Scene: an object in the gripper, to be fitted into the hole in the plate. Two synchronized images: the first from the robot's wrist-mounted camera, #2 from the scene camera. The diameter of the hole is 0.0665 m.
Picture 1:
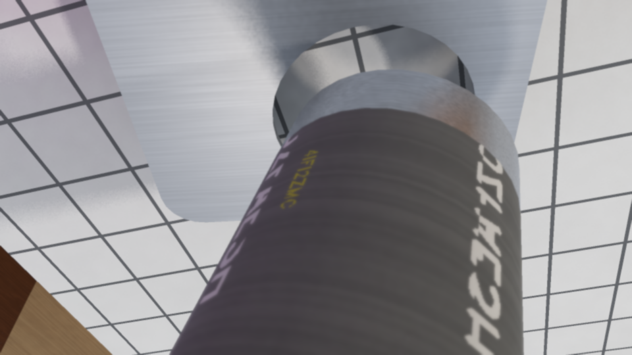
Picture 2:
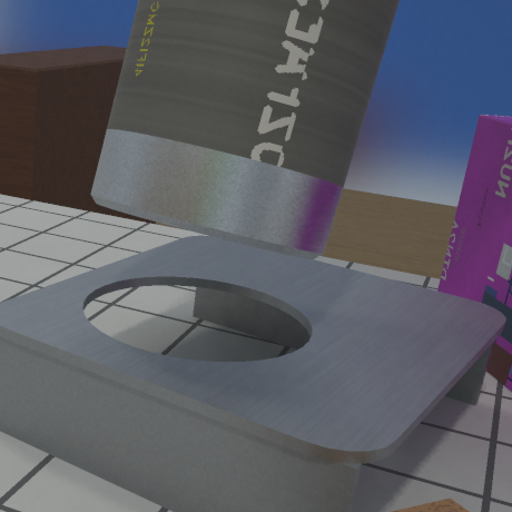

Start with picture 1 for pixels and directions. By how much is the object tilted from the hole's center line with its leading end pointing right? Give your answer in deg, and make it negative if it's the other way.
+15
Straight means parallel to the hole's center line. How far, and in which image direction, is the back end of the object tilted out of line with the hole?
15° to the left
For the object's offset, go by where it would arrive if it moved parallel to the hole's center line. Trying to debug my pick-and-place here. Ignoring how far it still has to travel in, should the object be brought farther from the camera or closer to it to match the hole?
Farther
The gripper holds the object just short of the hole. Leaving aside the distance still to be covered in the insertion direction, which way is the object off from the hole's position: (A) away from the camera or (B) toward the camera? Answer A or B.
B
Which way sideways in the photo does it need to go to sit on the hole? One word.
left
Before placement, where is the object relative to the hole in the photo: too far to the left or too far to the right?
It's too far to the right.
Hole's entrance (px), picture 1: (373, 119)
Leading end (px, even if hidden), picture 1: (398, 166)
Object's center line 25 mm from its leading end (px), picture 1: (383, 227)
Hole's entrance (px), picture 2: (196, 314)
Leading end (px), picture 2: (203, 230)
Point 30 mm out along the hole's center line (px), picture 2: (208, 214)
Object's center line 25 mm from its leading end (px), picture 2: (228, 139)
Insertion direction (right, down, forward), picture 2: [-0.07, 0.92, 0.38]
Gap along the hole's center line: 27 mm
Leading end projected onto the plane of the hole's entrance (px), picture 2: (192, 320)
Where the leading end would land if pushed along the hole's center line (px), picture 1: (389, 113)
